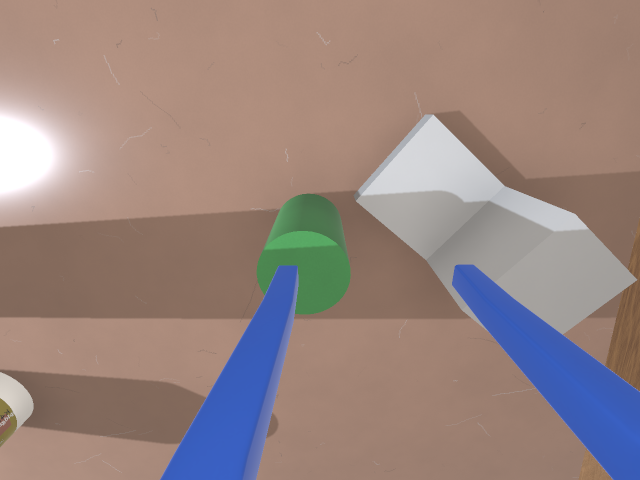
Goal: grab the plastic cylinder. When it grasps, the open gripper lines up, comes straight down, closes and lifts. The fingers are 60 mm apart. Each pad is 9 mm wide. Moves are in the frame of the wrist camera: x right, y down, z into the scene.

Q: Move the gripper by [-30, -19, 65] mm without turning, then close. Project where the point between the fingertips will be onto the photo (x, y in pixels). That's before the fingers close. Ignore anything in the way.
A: [306, 231]

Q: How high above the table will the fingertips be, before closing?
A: 10 mm

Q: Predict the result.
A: It's held firmly, and lifts cleanly.
